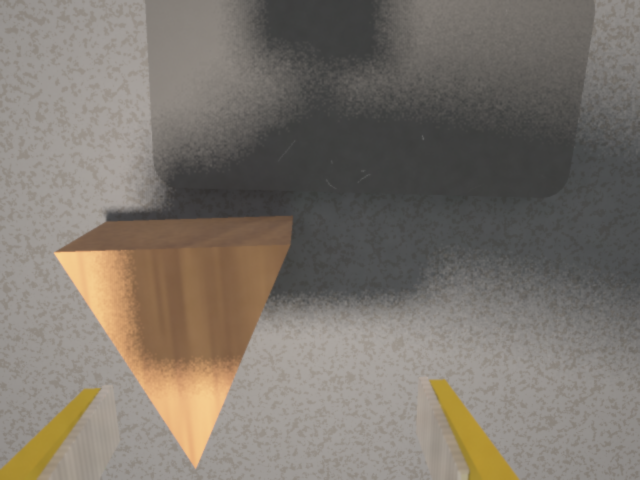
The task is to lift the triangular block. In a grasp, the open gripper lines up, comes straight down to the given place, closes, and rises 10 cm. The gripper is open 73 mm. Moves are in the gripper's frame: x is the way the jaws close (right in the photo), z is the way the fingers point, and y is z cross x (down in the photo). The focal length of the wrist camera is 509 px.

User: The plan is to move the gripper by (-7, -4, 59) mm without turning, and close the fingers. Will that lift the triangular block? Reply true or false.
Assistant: false

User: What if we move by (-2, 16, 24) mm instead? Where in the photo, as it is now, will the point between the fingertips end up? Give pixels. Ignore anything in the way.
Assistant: (269, 409)
